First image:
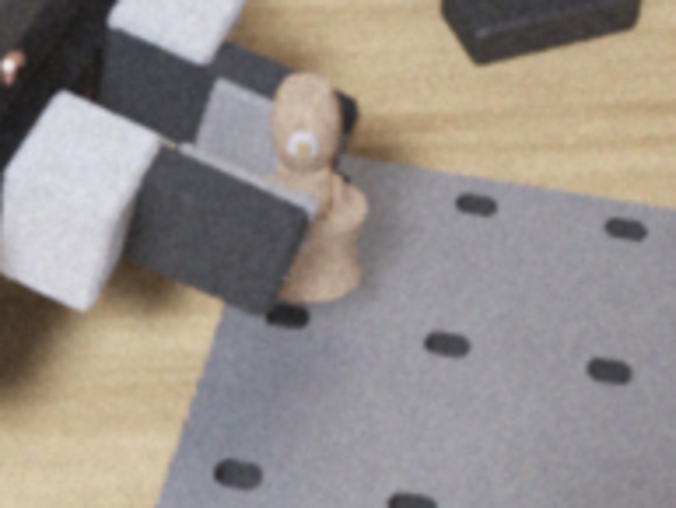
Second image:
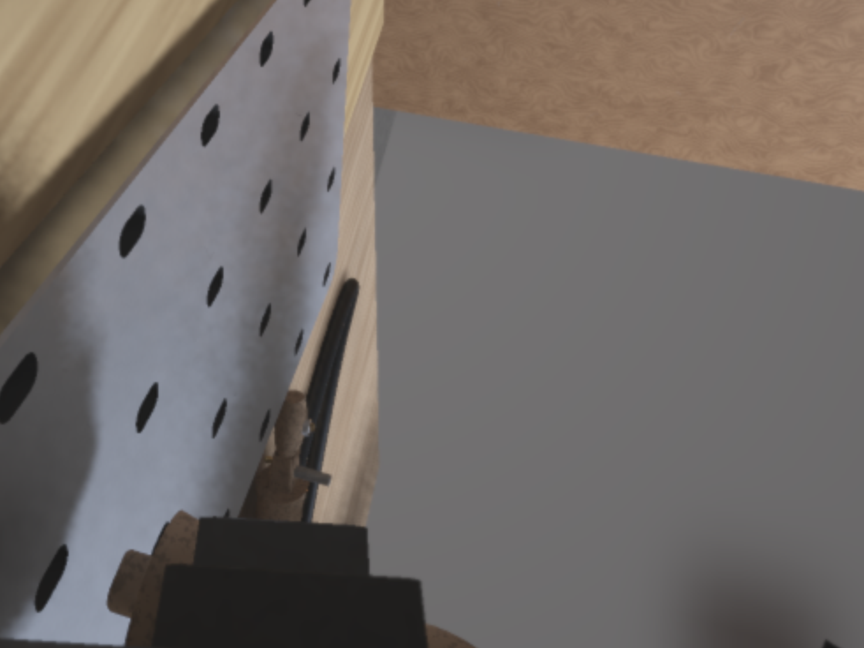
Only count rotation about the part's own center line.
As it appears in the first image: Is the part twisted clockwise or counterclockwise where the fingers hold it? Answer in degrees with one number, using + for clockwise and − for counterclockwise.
-14

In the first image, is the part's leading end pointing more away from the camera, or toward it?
Away

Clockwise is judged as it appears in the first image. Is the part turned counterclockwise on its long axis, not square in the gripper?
Yes
